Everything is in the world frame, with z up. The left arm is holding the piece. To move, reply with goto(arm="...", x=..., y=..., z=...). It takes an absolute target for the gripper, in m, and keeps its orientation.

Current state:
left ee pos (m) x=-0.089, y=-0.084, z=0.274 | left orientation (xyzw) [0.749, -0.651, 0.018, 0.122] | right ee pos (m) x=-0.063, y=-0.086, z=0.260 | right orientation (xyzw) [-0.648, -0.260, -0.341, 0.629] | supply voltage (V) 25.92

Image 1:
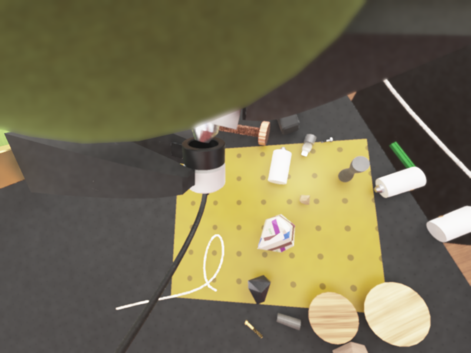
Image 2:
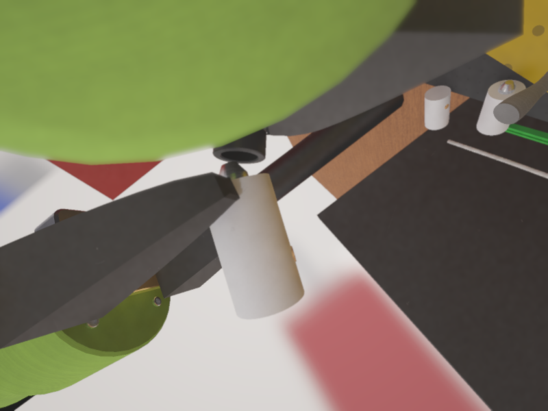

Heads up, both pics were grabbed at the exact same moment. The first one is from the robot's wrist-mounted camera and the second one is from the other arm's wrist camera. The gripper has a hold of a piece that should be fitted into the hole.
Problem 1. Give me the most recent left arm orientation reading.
[0.749, -0.651, 0.018, 0.122]
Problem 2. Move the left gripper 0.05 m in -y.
goto(arm="left", x=-0.089, y=-0.134, z=0.274)
